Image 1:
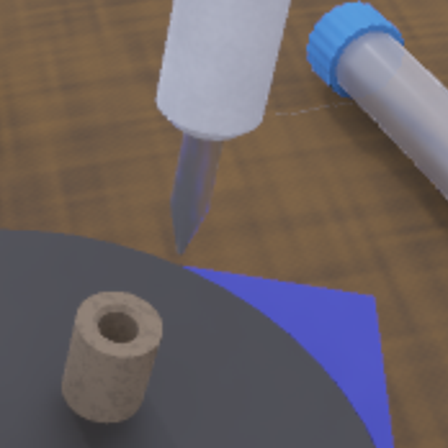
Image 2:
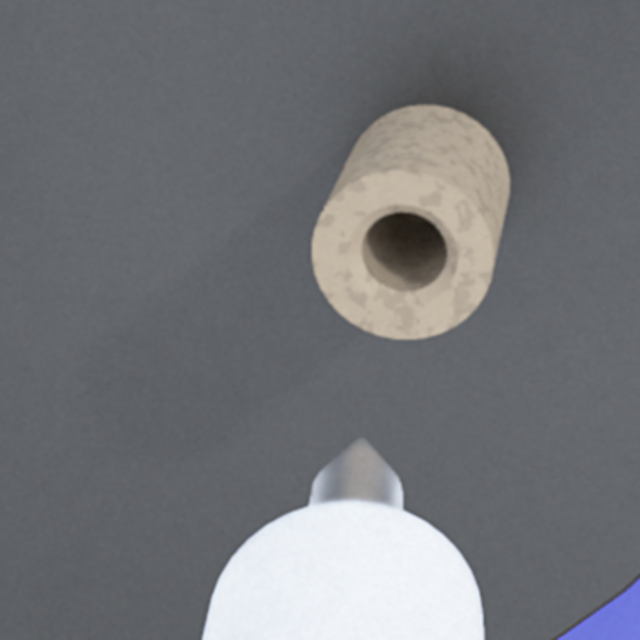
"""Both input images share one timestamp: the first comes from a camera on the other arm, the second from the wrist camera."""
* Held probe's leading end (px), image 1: (179, 252)
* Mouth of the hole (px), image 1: (119, 323)
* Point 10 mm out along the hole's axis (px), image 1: (131, 275)
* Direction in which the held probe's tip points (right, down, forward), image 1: [-0.19, 0.75, 0.64]
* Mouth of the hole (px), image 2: (403, 256)
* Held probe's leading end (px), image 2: (361, 443)
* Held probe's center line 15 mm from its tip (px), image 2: (352, 555)
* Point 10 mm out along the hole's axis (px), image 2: (382, 314)
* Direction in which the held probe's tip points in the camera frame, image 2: [-0.15, -0.25, 0.96]
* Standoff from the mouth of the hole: 17 mm
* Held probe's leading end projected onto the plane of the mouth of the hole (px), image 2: (398, 328)
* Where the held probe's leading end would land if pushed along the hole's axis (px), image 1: (154, 337)
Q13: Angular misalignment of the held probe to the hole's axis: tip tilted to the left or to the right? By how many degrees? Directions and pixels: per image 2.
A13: Left, 5.2°
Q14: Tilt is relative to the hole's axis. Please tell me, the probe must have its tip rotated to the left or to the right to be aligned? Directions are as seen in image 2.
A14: To the right.
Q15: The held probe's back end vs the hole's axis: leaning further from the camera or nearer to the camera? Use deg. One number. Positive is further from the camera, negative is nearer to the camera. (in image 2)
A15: -6.4
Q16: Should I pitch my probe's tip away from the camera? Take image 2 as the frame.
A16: No.
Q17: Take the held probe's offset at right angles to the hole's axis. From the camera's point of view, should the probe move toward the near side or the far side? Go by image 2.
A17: Toward the near side.
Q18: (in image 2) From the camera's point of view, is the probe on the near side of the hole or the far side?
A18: The far side.
